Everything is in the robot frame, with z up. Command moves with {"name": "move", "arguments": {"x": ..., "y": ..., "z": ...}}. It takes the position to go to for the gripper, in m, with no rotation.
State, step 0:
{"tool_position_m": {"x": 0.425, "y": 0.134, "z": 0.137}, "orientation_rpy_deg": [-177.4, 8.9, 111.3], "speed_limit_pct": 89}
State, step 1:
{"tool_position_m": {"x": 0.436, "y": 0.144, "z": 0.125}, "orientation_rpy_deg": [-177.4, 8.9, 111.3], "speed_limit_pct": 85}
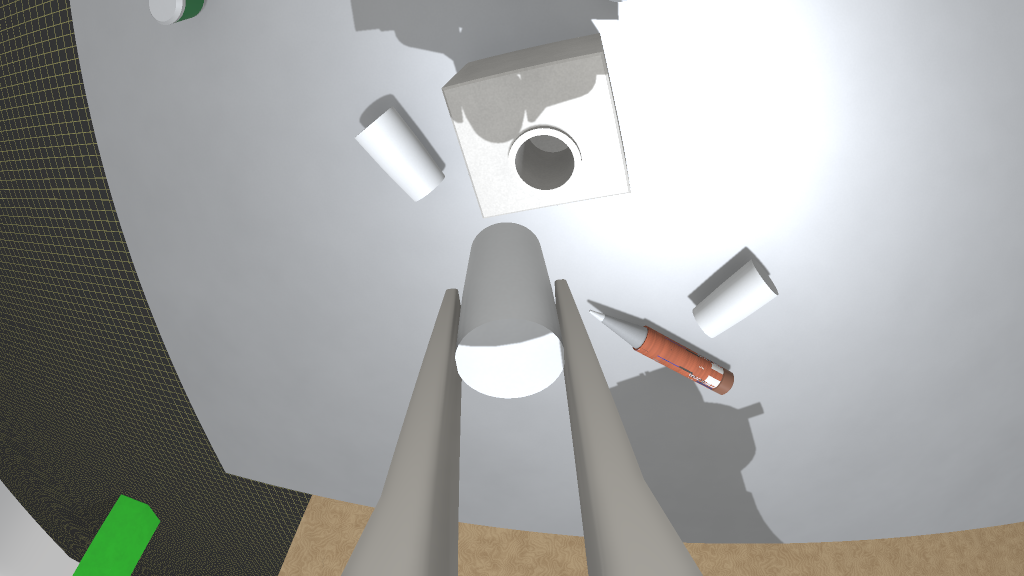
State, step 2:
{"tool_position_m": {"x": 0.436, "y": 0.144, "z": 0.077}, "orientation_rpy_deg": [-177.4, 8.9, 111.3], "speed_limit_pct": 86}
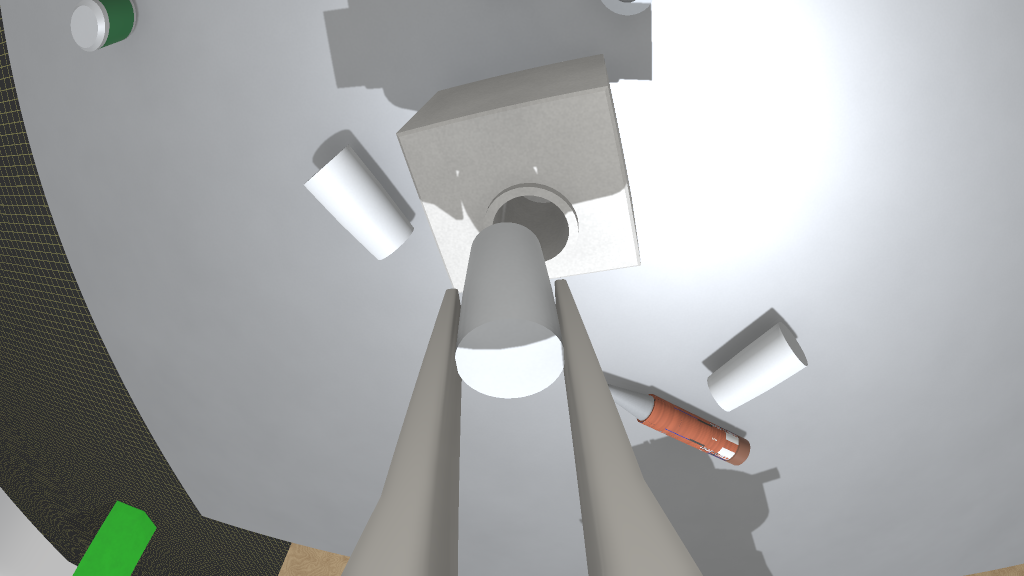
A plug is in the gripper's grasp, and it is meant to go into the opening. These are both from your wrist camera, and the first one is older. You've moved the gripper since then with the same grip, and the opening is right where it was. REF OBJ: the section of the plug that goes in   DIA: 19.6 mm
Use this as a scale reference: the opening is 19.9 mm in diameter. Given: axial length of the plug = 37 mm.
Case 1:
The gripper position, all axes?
{"x": 0.436, "y": 0.144, "z": 0.077}
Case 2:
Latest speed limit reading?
86%
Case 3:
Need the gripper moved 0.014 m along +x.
{"name": "move", "arguments": {"x": 0.450, "y": 0.144, "z": 0.077}}
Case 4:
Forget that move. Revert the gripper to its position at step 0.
{"name": "move", "arguments": {"x": 0.425, "y": 0.134, "z": 0.137}}
